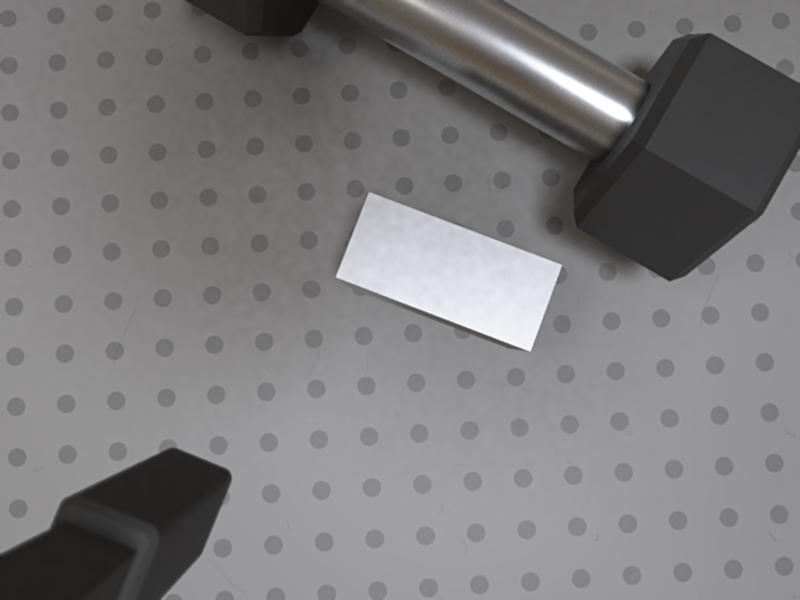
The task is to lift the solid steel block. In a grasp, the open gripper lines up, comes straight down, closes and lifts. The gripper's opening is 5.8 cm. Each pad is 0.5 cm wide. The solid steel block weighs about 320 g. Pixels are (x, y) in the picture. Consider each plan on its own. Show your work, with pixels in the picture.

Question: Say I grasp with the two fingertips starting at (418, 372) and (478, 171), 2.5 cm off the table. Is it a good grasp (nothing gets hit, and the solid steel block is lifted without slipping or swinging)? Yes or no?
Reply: Way in: clear.
The fingers overlap it by 0.5 cm from their tips.
Width at the pads: 2.4 cm
Once gripped, the pads press on it head-on.
Weight: about 320 g
Center of mass: (444, 276), 0.0 cm horizontally from the middle of where it's gripped
The pads can hold that.
Answer: Yes

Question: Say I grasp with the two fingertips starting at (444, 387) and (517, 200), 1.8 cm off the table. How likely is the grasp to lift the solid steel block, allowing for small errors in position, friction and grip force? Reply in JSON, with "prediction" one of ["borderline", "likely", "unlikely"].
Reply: Way in: clear.
The fingers overlap it by 1.3 cm from their tips.
Width at the pads: 2.4 cm
Once gripped, the pads press on it head-on.
Weight: about 320 g
Center of mass: (444, 276), 1.1 cm horizontally from the middle of where it's gripped
The pads can hold that.
Answer: {"prediction": "likely"}

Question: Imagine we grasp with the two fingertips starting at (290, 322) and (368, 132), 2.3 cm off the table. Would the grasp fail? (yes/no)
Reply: Way in: clear.
Between the pads: nothing. They close 0.5 cm to the side of it.
Answer: yes

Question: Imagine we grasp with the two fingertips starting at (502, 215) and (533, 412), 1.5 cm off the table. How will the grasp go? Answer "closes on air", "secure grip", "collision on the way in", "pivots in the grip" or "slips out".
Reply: Way in: clear.
The fingers overlap it by 1.6 cm from their tips.
They meet a corner or a slope.
That's too steep for friction to hold.
Answer: slips out

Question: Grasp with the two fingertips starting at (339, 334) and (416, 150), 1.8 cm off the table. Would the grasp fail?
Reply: Way in: clear.
The fingers overlap it by 1.3 cm from their tips.
Width at the pads: 2.4 cm
Once gripped, the pads press on it head-on.
Weight: about 320 g
Center of mass: (444, 276), 2.2 cm horizontally from the middle of where it's gripped
The pads can hold that.
Answer: No.

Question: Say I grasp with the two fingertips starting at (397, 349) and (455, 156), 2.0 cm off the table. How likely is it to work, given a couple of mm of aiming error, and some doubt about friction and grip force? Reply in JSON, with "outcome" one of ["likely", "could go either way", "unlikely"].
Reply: Way in: clear.
The fingers overlap it by 1.1 cm from their tips.
Width at the pads: 2.4 cm
Once gripped, the pads press on it about 5° from head-on.
Weight: about 320 g
Center of mass: (444, 276), 0.7 cm horizontally from the middle of where it's gripped
The pads can hold that.
Answer: {"outcome": "likely"}
